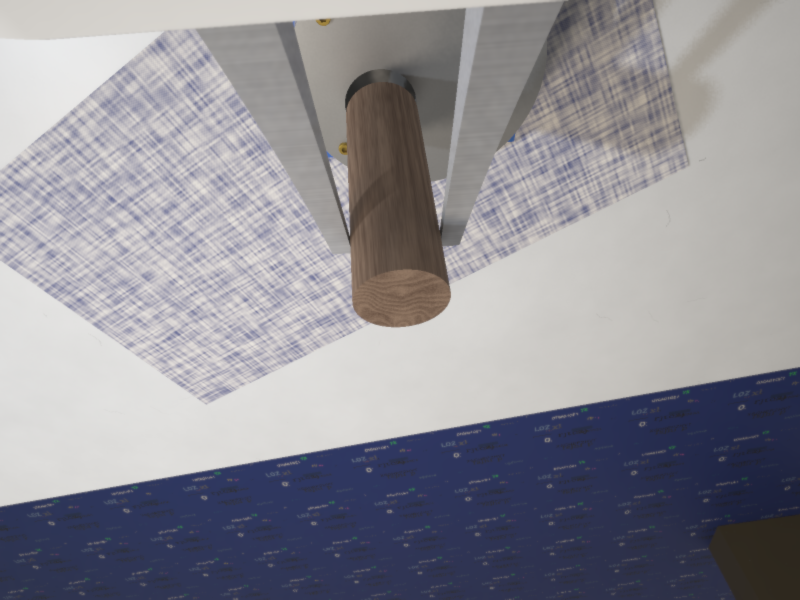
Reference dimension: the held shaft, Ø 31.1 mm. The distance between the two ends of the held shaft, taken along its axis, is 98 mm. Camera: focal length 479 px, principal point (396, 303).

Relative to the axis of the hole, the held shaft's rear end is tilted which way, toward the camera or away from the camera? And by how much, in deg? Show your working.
If it were straight, the held shaft would be seen about 32° from end-on
It's seen about 34° from end-on
Its rear end leans 34 - 32 = 2° away from the camera, so its tip points toward the camera
Answer: away, 2°
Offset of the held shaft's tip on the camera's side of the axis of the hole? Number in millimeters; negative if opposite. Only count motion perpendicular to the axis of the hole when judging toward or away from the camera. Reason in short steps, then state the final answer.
Tip at (382, 116), hole at (380, 104)
Gap along the axis ≈ 7.0 mm
Pushed straight in, it lands at (381, 107)
Its miss has a component of 2.7 px away from the camera
Scale that way ≈ 2.13 px/mm
Offset = 2.7 / 2.13 = 1.3 mm
Answer: -1.3
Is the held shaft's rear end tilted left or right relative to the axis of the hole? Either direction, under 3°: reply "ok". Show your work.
Tip at (382, 116)
50 mm back along its center line: (390, 196)
If it were straight, that would be at (388, 192)
The difference has a component of 2.4 px right
At about 2.71 px/mm, that's 2.4 / 2.71 = 0.9 mm
Its rear end leans asin(0.9 / 50) = 1° that way, so its tip points left
Answer: ok
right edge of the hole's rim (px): (416, 101)
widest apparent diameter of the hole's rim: 71 px
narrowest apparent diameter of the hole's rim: 67 px
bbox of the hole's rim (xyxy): [344, 69, 416, 136]
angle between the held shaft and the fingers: 72°
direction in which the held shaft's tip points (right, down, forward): [-0.08, -0.82, 0.57]
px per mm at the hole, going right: 2.3
